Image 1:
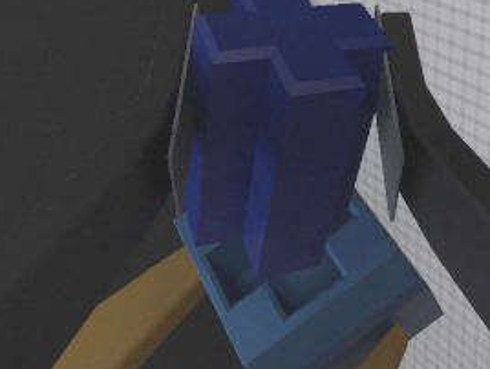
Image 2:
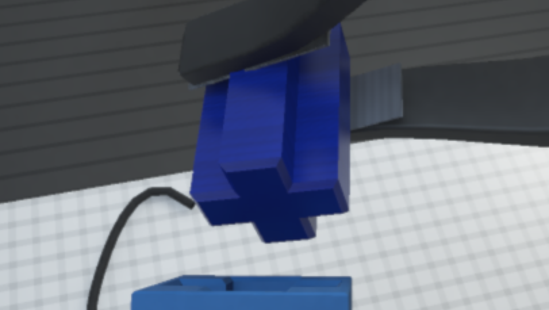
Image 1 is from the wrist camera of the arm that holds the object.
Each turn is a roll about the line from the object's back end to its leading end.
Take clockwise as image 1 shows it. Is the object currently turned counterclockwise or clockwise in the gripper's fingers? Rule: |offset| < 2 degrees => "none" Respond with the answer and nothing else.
counterclockwise

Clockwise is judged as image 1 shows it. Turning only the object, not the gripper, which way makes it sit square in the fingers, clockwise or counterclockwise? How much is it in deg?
clockwise, 19 degrees

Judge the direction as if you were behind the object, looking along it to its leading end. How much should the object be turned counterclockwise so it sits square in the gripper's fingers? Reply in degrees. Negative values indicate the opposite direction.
-19
